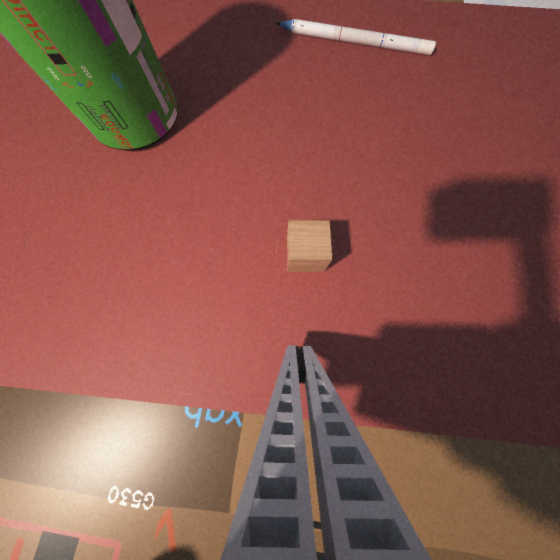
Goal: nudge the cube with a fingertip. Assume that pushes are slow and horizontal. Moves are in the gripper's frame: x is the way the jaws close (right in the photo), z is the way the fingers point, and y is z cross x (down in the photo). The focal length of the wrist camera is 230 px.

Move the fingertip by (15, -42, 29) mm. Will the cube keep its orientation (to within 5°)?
No.
